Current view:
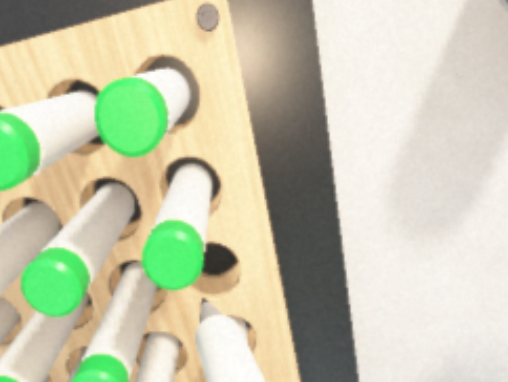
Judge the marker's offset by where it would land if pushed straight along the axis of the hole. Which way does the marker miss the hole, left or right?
left
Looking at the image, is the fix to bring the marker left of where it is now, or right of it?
The fix is to bring it right.
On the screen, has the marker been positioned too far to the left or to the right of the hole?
It has been positioned too far to the left.
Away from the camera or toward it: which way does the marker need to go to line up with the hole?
toward
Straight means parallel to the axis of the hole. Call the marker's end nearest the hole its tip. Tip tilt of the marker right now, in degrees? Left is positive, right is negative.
+10°
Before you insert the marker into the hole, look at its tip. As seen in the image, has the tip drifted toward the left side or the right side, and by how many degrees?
The left side, 10 degrees
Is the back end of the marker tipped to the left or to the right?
right
